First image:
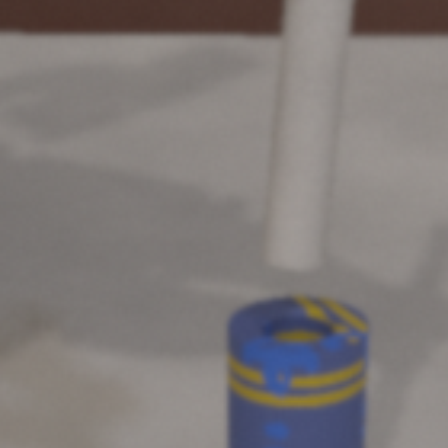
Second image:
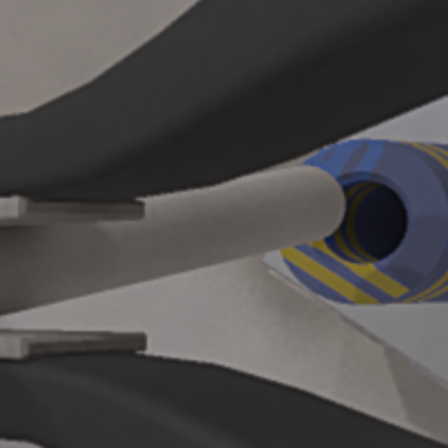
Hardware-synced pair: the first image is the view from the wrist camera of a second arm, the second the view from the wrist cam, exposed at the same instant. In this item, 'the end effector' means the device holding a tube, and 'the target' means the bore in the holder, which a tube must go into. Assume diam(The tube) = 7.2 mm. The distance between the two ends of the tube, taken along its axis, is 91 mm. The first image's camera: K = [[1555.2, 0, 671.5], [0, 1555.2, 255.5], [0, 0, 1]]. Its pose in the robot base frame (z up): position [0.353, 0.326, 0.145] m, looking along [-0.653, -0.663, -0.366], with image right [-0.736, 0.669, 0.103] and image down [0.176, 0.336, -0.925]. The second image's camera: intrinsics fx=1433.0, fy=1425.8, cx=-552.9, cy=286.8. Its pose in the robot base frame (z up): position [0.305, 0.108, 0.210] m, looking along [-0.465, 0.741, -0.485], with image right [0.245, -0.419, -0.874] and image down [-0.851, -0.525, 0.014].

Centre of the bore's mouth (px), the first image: (299, 323)
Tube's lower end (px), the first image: (293, 260)
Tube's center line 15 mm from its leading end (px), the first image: (305, 133)
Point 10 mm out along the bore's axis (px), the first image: (300, 245)
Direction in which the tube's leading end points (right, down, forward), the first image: [-0.15, 0.96, 0.23]
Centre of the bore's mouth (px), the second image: (358, 222)
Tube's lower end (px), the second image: (305, 203)
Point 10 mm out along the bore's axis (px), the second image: (297, 221)
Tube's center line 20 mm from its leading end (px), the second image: (171, 233)
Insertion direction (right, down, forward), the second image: [0.87, -0.01, 0.49]
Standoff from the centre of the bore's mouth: 9 mm
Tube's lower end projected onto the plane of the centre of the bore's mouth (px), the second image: (357, 205)
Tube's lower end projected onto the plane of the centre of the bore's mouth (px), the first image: (292, 329)

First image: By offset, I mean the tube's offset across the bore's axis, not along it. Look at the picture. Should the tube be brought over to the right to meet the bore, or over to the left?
right

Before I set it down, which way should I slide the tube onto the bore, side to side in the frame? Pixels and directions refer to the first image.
Right

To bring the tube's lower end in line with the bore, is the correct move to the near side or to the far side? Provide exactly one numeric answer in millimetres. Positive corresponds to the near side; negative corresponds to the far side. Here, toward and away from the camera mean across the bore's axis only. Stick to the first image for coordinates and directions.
-1

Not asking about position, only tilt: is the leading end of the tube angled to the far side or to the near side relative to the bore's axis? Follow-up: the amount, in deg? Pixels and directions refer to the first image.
7 degrees to the near side

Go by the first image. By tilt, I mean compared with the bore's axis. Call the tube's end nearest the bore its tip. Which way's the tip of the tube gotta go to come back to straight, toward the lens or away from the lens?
Away

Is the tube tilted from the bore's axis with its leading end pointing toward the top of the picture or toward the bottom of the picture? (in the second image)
Up
